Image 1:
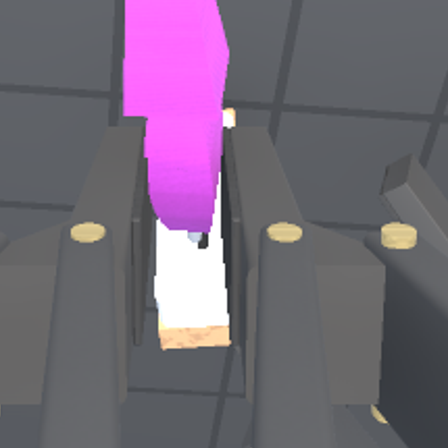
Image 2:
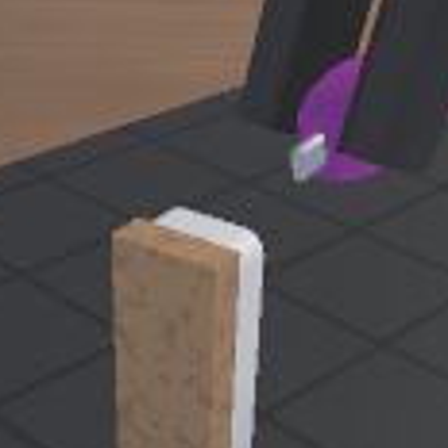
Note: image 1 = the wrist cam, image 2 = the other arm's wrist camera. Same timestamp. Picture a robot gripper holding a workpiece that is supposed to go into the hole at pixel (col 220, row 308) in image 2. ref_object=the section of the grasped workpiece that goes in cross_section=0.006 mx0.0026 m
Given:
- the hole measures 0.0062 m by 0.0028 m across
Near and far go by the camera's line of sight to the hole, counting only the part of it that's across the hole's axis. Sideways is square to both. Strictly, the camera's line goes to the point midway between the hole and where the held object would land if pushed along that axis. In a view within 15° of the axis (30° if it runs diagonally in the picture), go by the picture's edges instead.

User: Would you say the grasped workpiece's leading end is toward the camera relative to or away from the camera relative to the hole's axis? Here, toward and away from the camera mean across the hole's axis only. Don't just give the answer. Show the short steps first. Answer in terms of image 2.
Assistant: Image 2: tip at (298, 165), hole at (220, 308)
Image 1: tip at (195, 230), hole at (202, 239)
Let g be the gap along the axis, d the offset away from image 2's camera, and s the offset downward in image 2
s ≈ -12.1 mm
In image 2 it looks 25.4 mm out along the axis: 0.68 g - 0.73 d - 0.03 s = 25.4
In image 1 it looks 1.8 mm out along the axis: 0.68 g + 0.57 d + 0.46 s = 1.8
Solving: g = 22.2 mm, d = -13.6 mm
Final answer: Toward

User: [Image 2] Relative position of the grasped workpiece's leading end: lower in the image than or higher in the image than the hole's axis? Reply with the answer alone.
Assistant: Higher

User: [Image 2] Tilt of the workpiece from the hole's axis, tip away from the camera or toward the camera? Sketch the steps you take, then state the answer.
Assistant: Tip at (298, 165)
10 mm back along its center line: (327, 142)
If it were straight, that would be at (326, 146)
The difference has a component of 4.4 px toward the camera
At about 4.83 px/mm, that's 4.4 / 4.83 = 0.9 mm
Its rear end leans asin(0.9 / 10) = 5° that way, so its tip points away from the camera
Final answer: Away
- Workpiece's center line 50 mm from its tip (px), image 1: (173, 39)
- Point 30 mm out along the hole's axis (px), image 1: (188, 140)
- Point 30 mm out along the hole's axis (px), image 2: (307, 242)
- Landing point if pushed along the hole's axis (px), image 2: (227, 211)
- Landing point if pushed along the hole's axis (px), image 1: (206, 304)
